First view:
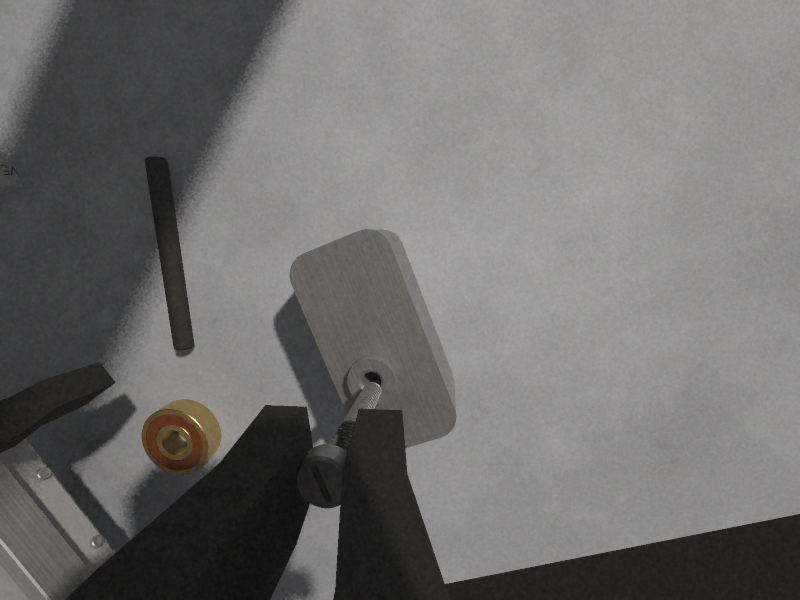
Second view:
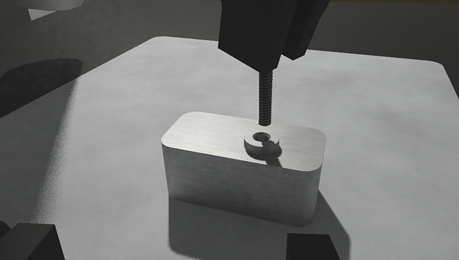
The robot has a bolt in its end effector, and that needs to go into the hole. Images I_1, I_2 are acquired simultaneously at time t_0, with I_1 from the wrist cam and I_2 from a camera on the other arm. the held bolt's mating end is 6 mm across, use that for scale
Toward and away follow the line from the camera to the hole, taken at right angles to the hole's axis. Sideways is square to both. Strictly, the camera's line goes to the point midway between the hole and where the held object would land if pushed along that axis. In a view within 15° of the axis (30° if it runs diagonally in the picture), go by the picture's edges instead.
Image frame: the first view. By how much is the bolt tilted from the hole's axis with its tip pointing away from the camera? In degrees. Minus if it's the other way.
-1

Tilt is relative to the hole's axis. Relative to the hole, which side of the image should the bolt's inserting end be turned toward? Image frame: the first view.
Left

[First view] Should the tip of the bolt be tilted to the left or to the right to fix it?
The tip should be tilted to the left.

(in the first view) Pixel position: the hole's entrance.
(371, 382)

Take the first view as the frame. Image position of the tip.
(372, 390)

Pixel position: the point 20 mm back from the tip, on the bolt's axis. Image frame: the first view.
(355, 422)

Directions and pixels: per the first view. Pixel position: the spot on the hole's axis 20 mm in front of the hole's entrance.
(356, 410)

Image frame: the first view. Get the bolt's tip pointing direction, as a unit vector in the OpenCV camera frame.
[0.15, -0.18, 0.97]

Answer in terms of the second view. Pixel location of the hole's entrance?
(261, 136)

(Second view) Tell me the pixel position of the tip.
(264, 123)

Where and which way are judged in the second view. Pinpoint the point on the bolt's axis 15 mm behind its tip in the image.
(265, 92)

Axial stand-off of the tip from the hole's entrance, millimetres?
6.2 mm

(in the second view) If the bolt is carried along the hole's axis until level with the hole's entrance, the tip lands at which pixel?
(264, 135)

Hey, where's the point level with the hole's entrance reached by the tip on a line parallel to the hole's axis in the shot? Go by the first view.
(376, 382)
